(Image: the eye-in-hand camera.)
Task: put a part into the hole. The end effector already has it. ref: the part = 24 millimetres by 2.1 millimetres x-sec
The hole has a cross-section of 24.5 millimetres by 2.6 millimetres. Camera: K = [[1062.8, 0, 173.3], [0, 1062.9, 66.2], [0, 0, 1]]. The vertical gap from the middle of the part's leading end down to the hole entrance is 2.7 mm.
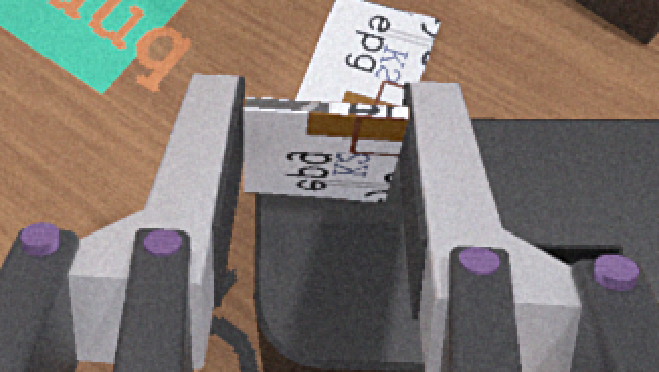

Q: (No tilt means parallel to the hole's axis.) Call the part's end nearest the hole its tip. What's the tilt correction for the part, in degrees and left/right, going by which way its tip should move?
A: 3° right
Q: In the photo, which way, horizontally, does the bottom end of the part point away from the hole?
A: Left
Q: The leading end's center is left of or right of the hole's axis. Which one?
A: left
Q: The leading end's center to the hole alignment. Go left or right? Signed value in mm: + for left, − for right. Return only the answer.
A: -38.7
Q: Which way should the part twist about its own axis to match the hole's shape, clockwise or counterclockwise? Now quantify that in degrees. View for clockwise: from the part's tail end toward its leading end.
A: 2 deg counterclockwise
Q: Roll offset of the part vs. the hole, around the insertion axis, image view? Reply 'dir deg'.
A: cw 2
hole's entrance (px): [543, 254]
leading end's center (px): [313, 192]
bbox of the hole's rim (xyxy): [466, 245, 621, 263]
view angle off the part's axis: 23 deg
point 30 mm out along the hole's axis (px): [584, 177]
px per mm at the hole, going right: 6.4
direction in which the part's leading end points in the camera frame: [0.06, 0.49, 0.87]
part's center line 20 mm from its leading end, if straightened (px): [314, 139]
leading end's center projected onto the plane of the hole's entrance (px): [313, 198]
